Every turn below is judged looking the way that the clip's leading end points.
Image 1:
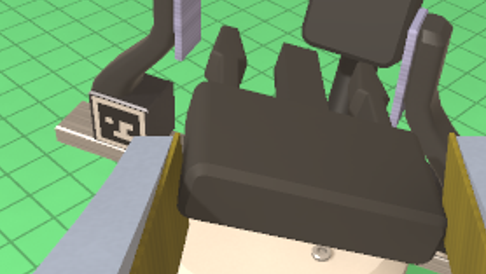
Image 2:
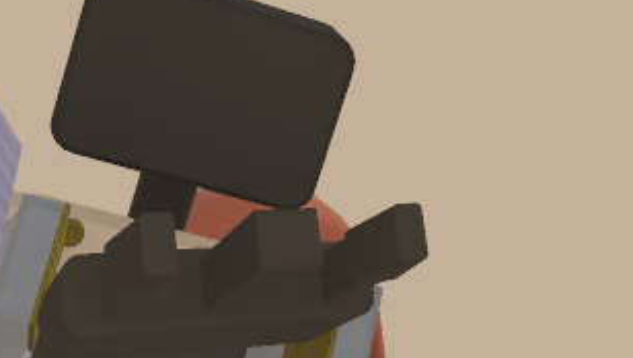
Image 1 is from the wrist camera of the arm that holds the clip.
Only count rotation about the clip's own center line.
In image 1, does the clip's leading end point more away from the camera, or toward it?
Away
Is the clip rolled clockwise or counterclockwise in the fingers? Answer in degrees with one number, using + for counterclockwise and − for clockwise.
-19
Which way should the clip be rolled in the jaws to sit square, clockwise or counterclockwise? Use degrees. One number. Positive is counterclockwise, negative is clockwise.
+19
